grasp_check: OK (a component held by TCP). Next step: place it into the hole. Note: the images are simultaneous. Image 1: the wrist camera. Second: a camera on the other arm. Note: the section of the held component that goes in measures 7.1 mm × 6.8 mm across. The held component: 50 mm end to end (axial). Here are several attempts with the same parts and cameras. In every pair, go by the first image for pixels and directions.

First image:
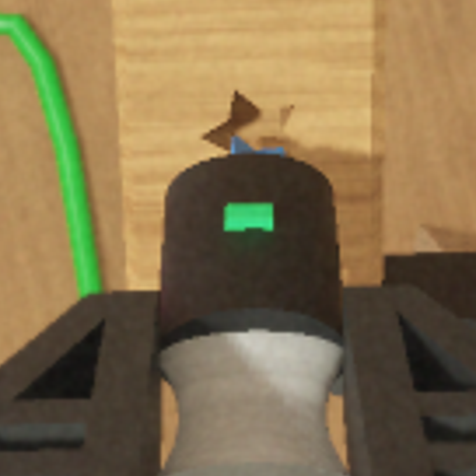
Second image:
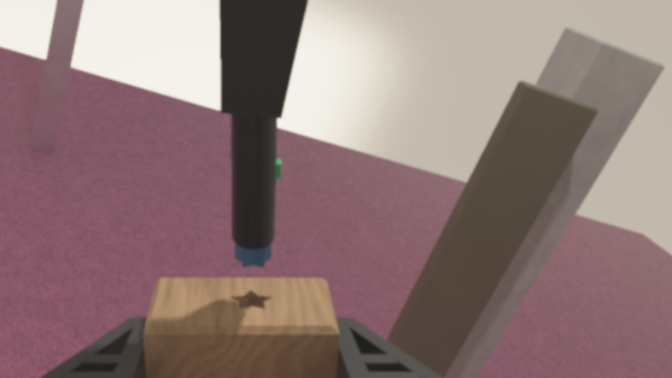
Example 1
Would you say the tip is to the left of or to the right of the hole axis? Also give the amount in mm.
0.4 mm left
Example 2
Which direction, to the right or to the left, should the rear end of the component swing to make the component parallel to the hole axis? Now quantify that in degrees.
0 degrees
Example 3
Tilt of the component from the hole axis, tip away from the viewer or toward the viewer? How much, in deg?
0 degrees
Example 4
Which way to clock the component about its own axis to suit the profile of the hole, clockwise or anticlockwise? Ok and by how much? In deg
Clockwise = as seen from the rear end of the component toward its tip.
0 degrees
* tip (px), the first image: (248, 170)
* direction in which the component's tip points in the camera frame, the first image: [0.04, -0.50, 0.86]

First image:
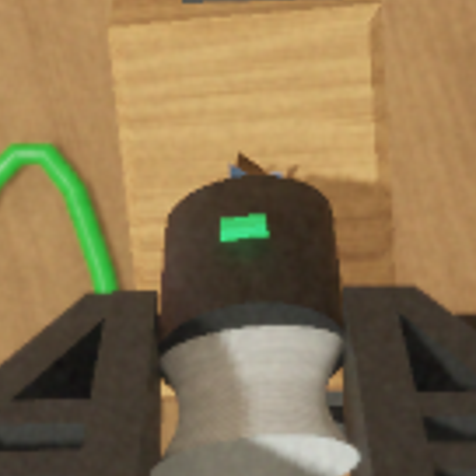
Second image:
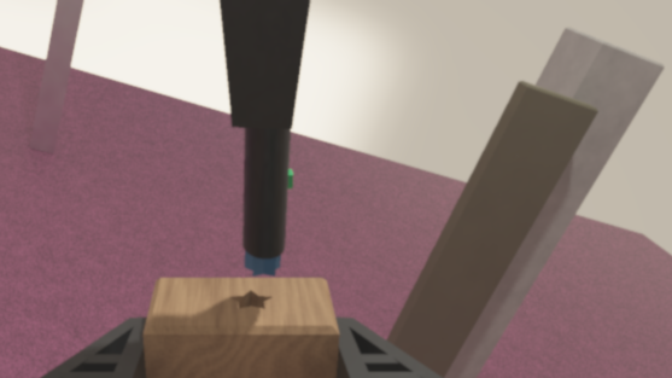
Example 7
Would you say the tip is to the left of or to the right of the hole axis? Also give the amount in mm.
0.9 mm left
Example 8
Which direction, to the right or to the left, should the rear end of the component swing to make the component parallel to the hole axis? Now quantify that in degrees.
0 degrees
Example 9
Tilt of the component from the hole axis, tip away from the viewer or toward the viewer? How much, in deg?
1 degree away
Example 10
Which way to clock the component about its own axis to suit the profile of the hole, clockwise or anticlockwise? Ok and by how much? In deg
2 degrees clockwise
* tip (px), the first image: (248, 199)
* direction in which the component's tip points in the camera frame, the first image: [0.04, -0.42, 0.90]

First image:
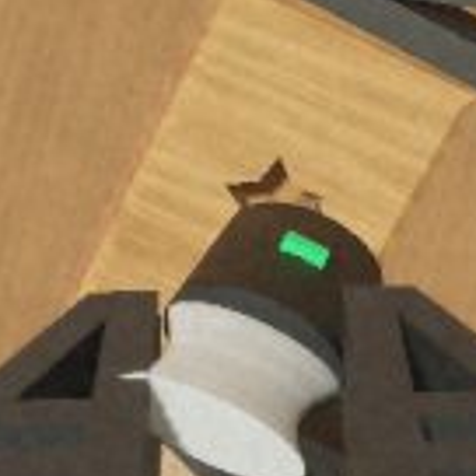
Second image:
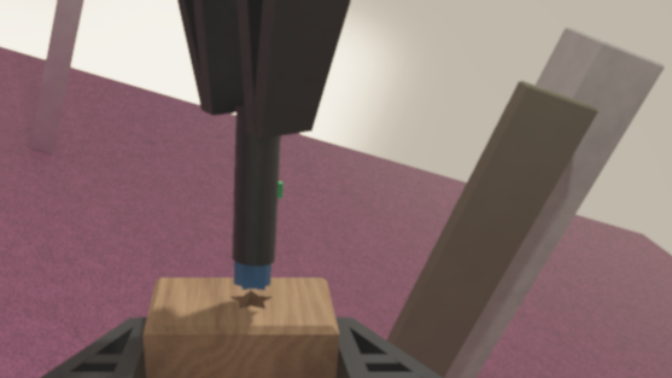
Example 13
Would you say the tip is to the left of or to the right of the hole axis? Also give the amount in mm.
3.4 mm right
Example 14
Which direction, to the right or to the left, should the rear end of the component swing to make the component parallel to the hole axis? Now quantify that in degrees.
9 degrees right
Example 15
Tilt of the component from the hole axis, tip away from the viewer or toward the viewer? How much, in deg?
8 degrees away
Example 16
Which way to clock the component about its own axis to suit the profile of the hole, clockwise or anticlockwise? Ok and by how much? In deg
3 degrees clockwise
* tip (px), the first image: (313, 242)
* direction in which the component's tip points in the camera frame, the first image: [0.21, -0.30, 0.93]

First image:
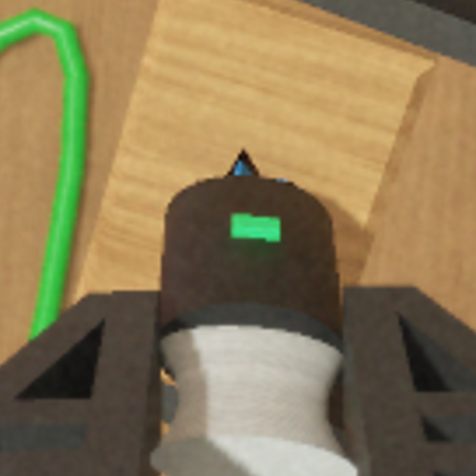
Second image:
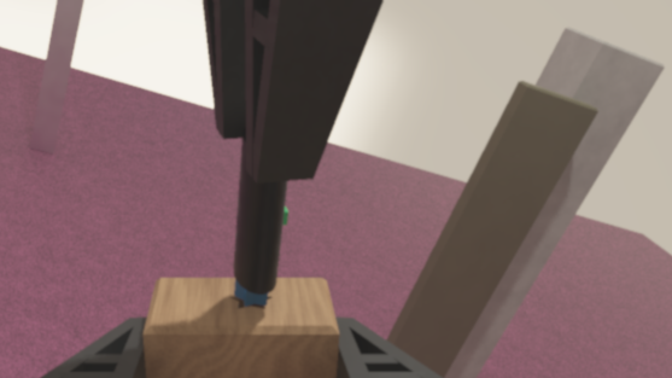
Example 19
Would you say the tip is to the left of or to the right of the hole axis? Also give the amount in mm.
0.3 mm right
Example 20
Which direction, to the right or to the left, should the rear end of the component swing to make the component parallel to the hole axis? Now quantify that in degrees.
7 degrees left
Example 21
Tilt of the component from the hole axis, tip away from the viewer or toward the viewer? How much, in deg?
4 degrees away
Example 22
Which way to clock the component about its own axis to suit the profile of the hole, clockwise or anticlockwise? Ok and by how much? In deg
11 degrees clockwise
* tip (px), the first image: (248, 199)
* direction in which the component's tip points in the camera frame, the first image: [0.04, -0.42, 0.90]

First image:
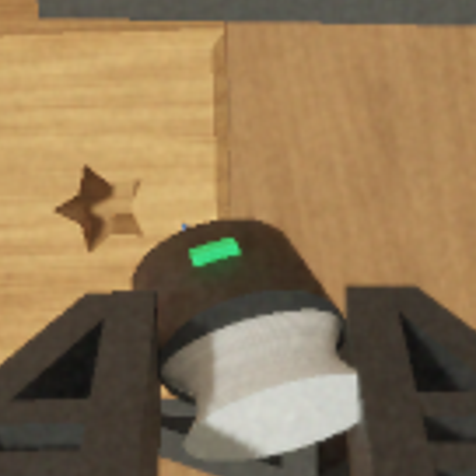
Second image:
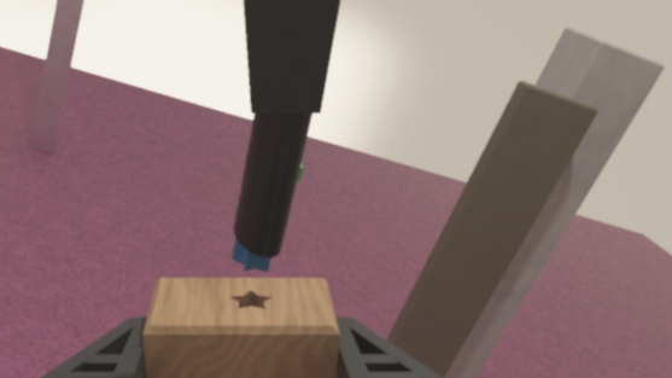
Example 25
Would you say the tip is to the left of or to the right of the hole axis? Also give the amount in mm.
9.5 mm right
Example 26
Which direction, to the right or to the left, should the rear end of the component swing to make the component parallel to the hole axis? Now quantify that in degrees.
6 degrees left
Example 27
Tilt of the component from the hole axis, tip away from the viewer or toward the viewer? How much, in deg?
10 degrees away
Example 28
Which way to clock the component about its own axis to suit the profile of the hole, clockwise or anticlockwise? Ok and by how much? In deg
14 degrees clockwise
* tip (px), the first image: (205, 256)
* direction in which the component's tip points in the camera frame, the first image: [-0.07, -0.26, 0.96]
